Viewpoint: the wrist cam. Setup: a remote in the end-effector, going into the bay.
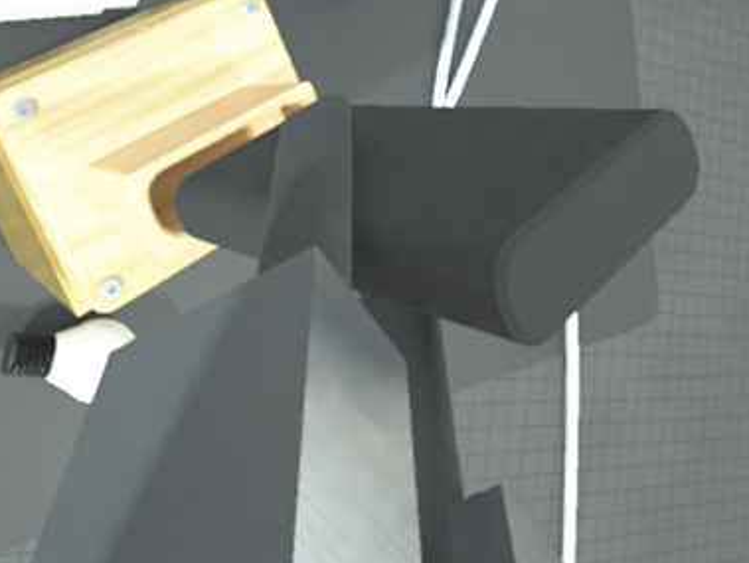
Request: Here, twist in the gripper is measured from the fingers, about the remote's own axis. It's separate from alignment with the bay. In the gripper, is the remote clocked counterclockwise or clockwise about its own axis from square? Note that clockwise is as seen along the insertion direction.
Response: Clockwise

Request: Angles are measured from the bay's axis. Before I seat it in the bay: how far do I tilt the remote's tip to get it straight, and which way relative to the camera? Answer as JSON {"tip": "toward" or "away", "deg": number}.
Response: {"tip": "away", "deg": 5}

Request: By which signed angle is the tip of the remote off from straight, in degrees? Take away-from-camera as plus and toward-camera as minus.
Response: -5°

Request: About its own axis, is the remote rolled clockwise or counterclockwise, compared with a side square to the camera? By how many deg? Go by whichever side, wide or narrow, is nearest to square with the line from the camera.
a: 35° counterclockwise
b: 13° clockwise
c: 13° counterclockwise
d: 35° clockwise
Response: a

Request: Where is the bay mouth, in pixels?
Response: (241, 165)

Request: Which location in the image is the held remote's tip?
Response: (261, 168)

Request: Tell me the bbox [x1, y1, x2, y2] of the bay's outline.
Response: [150, 102, 321, 234]

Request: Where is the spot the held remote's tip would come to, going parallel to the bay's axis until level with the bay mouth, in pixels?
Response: (241, 165)
